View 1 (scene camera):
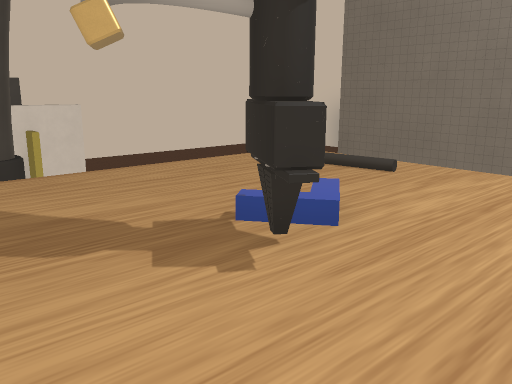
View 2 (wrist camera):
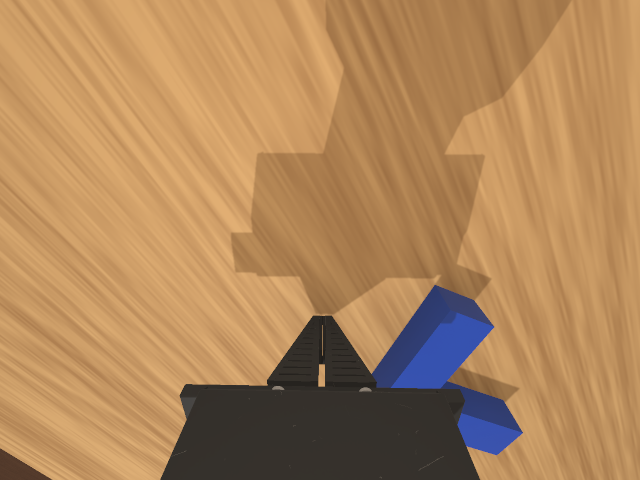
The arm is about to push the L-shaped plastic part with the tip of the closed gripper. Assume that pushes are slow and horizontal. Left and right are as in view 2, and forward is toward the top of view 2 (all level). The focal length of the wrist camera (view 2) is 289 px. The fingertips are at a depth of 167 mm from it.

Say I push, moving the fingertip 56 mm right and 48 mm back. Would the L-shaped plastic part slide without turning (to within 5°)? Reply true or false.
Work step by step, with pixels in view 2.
The push goes from [322, 322] to [408, 382].
In view 2, it goes mostly right.
The center of mass is at [436, 384]. Projected to the push's height, it's at [435, 380].
The push's line passes below the center of mass.
Pushing right, below the center of mass, turns it counterclockwise.
Answer: false

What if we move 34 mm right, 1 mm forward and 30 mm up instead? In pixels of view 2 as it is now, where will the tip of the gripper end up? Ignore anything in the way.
[391, 364]

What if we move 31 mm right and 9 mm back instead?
[374, 335]

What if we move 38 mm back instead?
[322, 370]

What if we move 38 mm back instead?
[322, 370]
